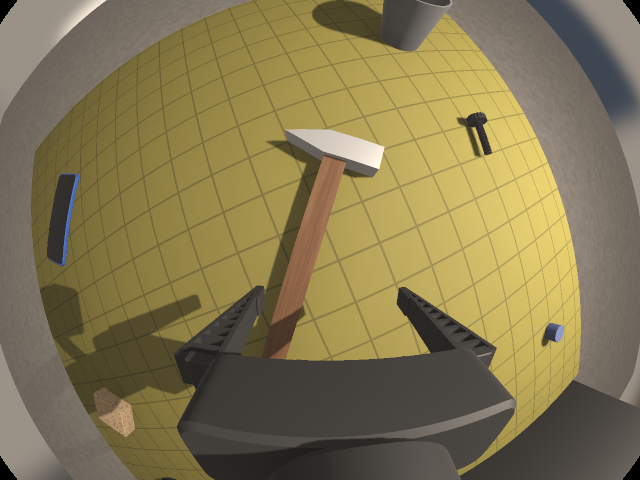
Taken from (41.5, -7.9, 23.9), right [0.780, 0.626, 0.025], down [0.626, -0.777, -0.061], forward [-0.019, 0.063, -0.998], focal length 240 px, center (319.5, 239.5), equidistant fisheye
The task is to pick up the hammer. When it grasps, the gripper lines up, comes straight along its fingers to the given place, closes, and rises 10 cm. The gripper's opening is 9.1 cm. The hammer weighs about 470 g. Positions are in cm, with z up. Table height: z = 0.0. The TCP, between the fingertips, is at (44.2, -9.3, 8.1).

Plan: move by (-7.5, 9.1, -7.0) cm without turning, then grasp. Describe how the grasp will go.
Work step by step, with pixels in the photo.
Open fingertips: (280, 164) and (369, 167)
Their height above the table: 1.1 cm
Way in: a finger hits the hammer at (377, 168).
Answer: A finger hits the hammer on the way in.
